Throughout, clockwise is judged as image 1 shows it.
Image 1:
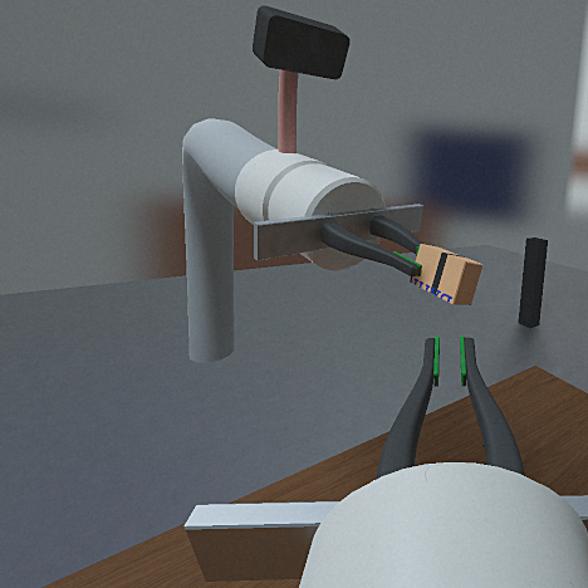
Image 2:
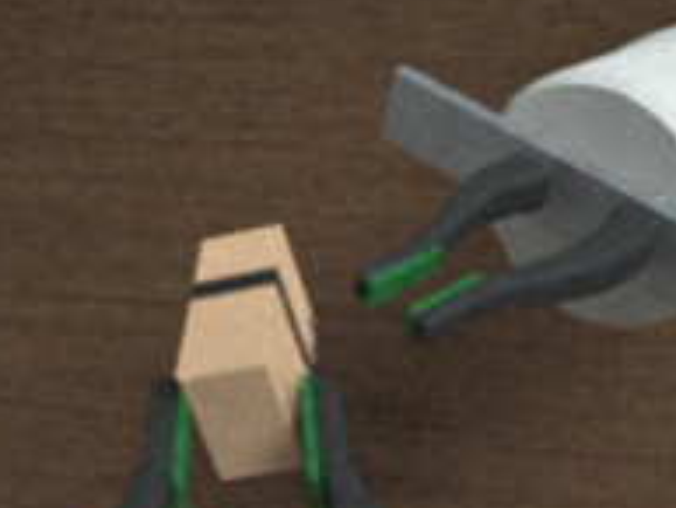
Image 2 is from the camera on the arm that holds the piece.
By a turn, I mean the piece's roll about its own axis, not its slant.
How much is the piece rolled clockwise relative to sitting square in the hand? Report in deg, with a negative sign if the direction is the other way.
17
